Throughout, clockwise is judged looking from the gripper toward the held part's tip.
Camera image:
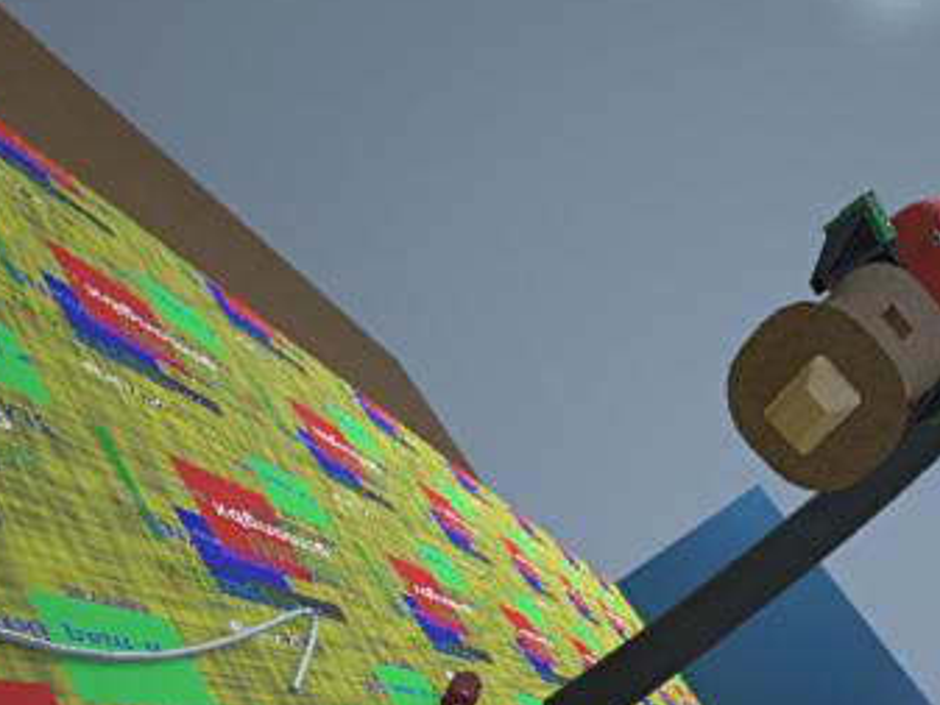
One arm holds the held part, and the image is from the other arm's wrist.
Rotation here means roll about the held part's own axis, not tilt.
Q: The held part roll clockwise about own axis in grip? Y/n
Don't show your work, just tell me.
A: Yes
